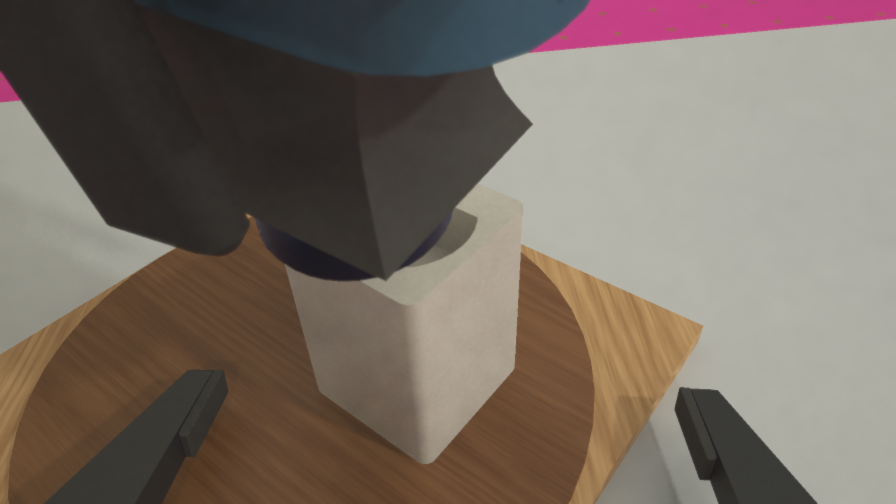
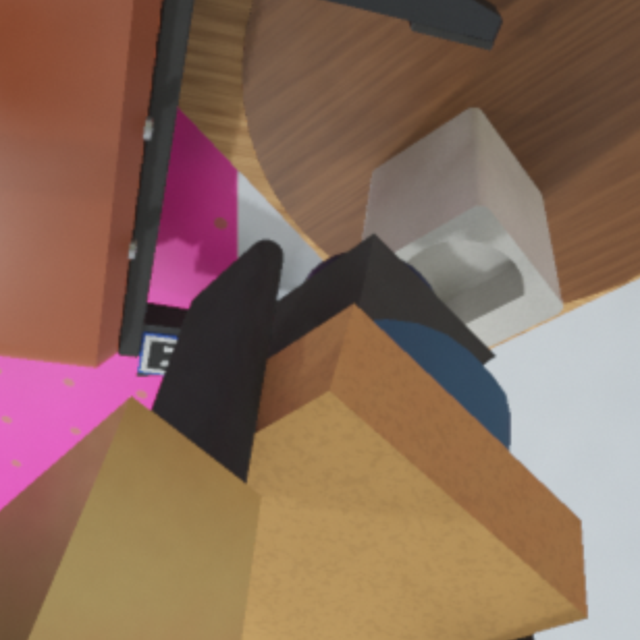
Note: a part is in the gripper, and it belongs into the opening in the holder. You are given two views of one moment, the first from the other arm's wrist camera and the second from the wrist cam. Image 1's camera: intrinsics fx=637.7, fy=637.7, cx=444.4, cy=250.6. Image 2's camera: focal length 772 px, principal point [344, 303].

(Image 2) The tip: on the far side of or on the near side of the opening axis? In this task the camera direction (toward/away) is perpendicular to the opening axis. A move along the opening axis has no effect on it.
Near side

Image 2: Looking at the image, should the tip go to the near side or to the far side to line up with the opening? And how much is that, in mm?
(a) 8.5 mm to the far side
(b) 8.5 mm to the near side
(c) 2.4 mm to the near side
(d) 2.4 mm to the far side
a

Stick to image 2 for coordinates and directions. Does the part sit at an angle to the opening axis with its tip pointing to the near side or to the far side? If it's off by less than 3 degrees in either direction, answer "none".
none

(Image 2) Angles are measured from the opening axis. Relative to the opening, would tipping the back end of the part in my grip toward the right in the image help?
Yes

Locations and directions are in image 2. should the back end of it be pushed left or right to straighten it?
right

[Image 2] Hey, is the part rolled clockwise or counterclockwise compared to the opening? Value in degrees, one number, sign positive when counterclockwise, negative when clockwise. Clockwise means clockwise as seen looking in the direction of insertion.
+5

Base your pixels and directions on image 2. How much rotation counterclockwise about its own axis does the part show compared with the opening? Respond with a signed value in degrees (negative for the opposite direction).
+5
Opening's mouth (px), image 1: [400, 217]
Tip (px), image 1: [357, 213]
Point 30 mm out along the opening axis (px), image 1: [384, 59]
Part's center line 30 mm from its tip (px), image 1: [322, 7]
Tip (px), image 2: [369, 305]
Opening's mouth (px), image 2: [459, 293]
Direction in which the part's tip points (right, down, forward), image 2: [0.18, -0.61, 0.77]
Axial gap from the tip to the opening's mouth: 16.0 mm
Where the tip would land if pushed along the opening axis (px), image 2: [375, 258]
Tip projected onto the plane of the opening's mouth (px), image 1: [370, 293]
